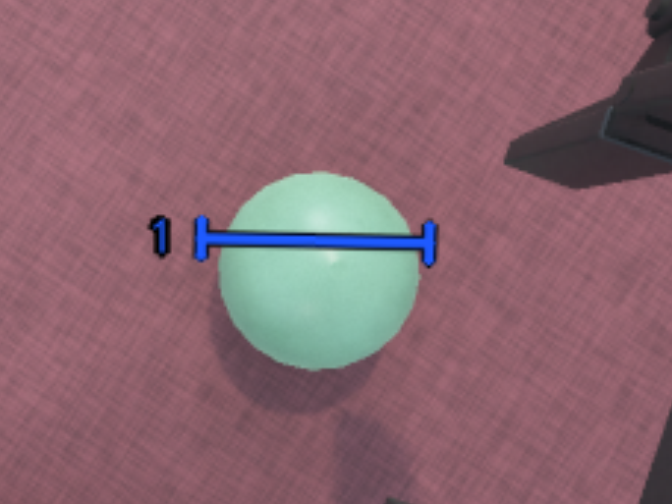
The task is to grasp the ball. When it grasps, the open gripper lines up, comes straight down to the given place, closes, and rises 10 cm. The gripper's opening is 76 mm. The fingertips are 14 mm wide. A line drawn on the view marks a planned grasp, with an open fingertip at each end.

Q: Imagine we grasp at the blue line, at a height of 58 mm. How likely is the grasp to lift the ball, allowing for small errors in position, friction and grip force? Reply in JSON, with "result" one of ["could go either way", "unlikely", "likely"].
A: {"result": "unlikely"}
